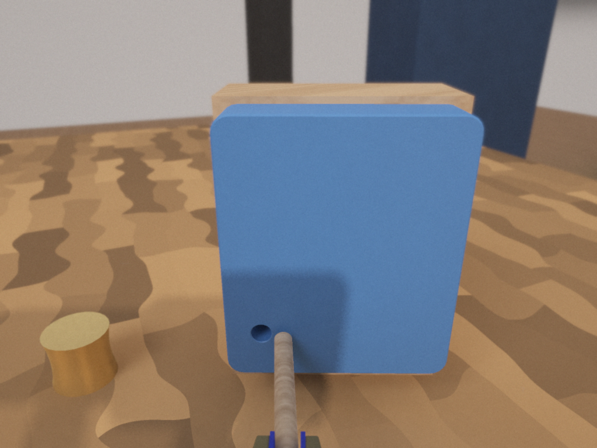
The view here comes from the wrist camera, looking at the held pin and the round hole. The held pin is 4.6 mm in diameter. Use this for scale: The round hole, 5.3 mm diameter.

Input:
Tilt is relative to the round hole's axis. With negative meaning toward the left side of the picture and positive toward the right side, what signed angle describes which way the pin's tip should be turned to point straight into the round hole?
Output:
+3°

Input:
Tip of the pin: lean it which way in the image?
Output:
Right

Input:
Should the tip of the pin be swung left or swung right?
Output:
It should be swung right.

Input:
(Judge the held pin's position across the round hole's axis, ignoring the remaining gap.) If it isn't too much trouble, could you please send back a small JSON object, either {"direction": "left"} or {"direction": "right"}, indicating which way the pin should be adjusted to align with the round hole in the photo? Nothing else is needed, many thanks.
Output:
{"direction": "left"}
